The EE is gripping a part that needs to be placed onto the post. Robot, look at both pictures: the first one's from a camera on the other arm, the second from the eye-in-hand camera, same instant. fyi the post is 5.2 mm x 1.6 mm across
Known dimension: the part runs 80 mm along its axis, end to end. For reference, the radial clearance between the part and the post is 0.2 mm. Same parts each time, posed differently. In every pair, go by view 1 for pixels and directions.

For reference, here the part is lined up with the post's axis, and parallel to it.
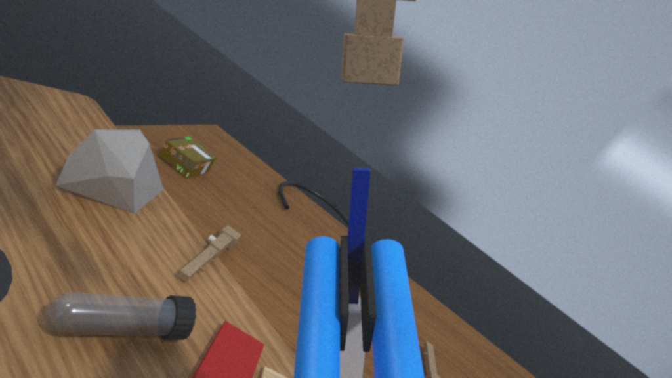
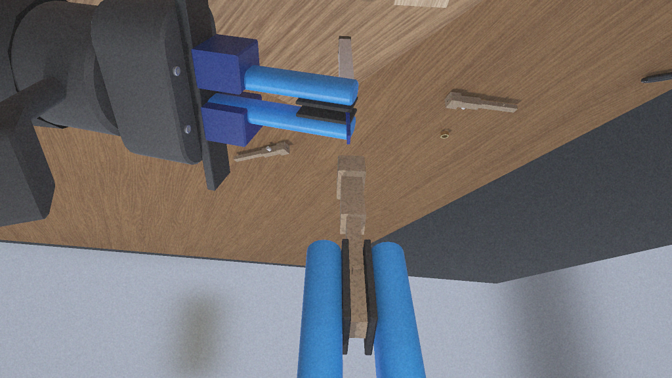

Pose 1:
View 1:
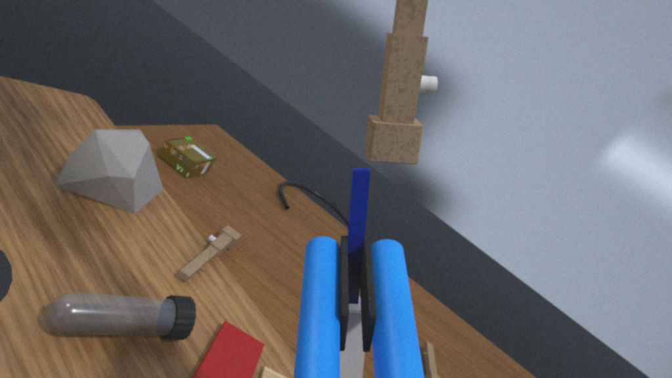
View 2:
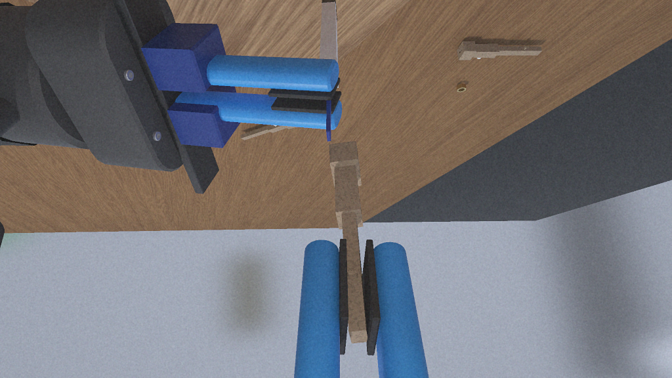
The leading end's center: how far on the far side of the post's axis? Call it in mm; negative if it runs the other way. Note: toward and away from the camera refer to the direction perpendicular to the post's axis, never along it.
7.0
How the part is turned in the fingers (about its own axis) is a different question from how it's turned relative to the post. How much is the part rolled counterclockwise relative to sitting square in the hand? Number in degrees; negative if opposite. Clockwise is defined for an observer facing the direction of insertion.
10
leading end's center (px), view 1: [390, 157]
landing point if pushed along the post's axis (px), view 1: [389, 163]
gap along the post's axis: 1.9 mm

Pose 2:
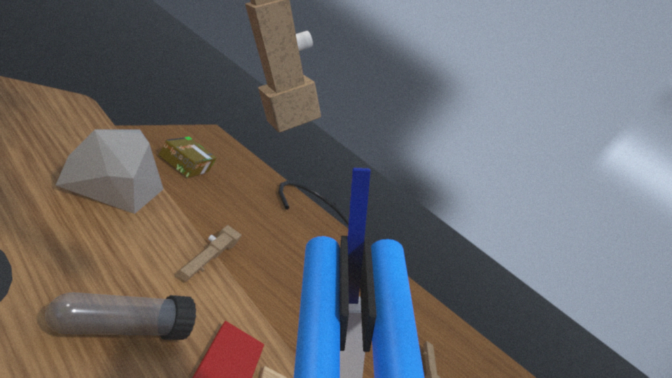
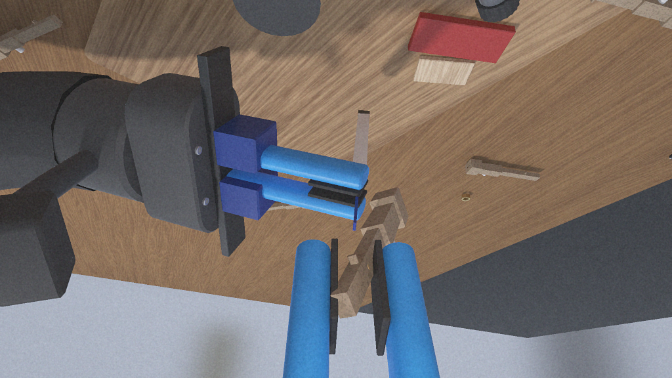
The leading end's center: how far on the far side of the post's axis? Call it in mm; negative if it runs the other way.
15.7
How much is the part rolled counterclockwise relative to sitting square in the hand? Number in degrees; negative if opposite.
24
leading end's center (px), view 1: [293, 119]
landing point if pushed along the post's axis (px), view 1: [293, 149]
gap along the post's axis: 9.9 mm
